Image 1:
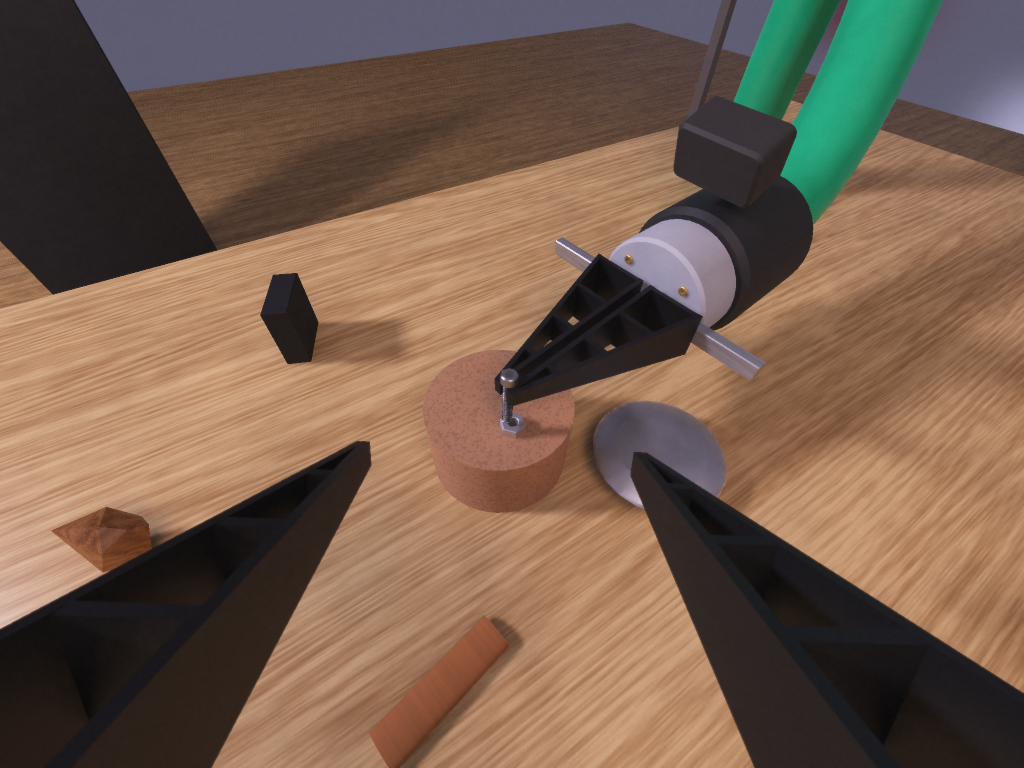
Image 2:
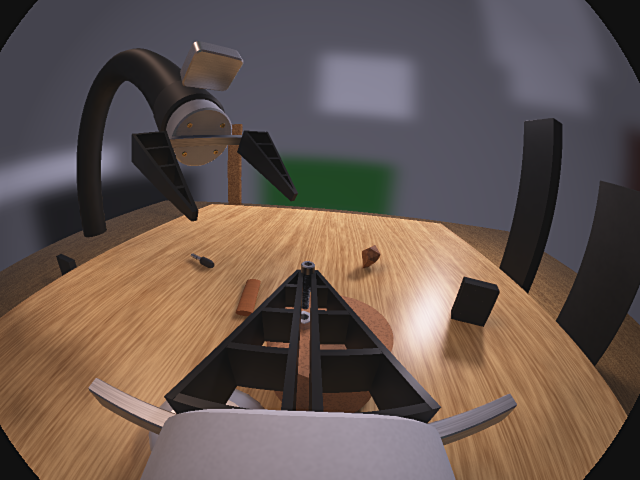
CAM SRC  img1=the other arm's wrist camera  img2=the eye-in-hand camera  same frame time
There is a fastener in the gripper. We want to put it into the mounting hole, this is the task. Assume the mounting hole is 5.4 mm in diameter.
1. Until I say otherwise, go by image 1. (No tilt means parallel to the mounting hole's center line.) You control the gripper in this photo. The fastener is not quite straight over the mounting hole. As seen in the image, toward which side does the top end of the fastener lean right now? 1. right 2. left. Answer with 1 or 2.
1
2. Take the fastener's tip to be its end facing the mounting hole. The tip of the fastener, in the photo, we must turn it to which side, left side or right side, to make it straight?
right
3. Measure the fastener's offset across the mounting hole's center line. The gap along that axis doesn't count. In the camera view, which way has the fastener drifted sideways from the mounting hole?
To the left
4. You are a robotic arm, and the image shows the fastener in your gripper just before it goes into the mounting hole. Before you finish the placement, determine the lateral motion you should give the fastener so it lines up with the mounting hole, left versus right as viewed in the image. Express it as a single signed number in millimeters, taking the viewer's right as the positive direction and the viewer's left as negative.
+2.9 mm
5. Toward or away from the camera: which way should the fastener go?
Away from the camera
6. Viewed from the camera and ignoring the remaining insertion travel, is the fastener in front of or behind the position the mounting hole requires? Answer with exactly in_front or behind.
in_front
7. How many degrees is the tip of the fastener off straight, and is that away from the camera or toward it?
3°, toward the camera
